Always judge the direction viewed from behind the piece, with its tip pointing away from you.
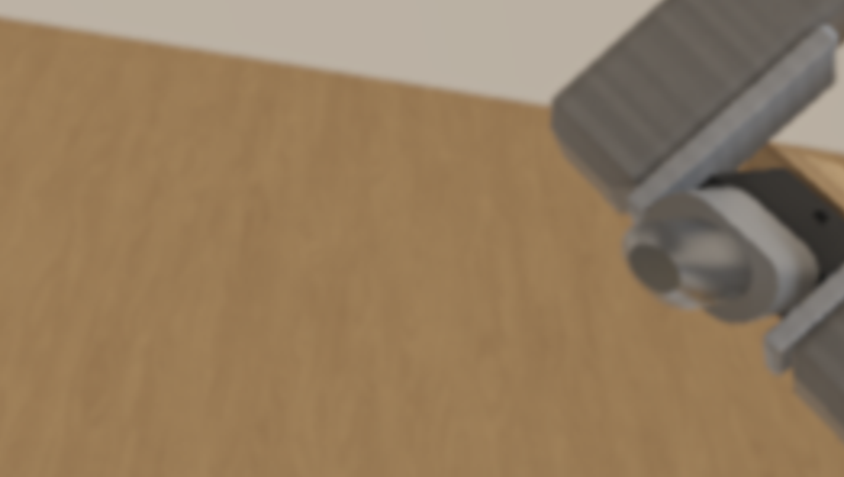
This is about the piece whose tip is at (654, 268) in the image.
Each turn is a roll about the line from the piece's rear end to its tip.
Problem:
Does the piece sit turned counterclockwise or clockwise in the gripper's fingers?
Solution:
Clockwise
